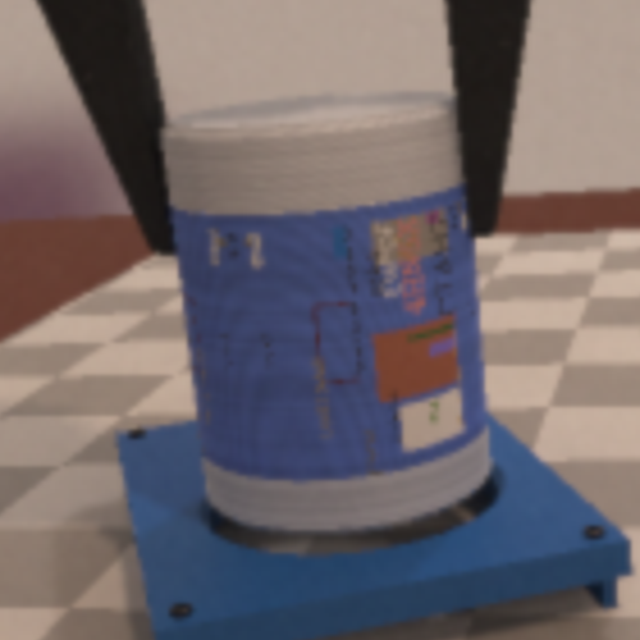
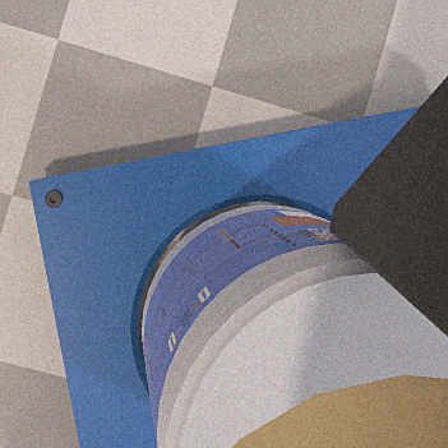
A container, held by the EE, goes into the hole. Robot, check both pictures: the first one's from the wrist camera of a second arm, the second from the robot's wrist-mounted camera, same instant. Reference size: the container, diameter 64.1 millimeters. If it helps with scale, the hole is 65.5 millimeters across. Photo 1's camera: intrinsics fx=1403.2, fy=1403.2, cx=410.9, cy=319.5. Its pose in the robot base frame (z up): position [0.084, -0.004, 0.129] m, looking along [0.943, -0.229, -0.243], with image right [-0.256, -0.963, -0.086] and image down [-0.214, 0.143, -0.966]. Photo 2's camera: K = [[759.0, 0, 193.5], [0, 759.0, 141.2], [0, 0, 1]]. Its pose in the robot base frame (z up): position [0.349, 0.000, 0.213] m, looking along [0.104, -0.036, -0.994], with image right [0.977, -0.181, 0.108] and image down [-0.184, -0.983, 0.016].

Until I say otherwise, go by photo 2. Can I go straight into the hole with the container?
Yes. It's lined up and straight, so guide it straight in.
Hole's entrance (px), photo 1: [352, 491]
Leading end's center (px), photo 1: [349, 482]
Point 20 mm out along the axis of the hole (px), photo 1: [344, 407]
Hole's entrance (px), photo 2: [261, 325]
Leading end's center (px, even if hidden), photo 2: [263, 325]
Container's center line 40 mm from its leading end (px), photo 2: [301, 375]
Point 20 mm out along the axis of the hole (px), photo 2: [277, 346]
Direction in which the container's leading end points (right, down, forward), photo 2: [-0.11, -0.02, 0.99]
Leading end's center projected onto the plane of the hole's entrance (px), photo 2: [261, 323]
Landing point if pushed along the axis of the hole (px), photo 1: [350, 491]
